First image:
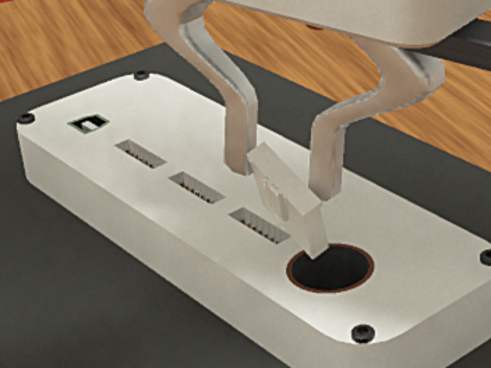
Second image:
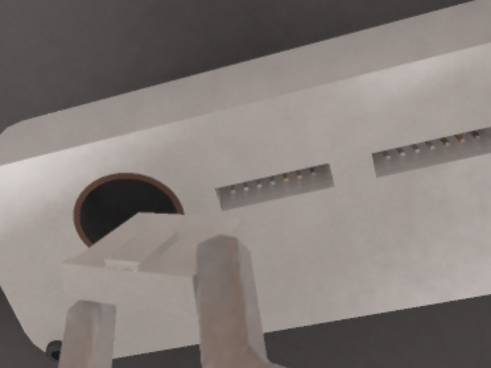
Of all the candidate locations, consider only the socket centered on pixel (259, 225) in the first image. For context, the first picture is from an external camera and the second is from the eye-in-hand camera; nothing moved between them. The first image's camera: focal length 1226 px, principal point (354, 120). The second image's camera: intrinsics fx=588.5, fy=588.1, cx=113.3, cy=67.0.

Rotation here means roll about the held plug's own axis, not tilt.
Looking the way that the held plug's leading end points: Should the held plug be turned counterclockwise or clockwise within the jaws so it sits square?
Counterclockwise
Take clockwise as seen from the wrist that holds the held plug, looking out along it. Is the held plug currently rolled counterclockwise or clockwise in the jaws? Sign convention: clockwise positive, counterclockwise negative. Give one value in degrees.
24
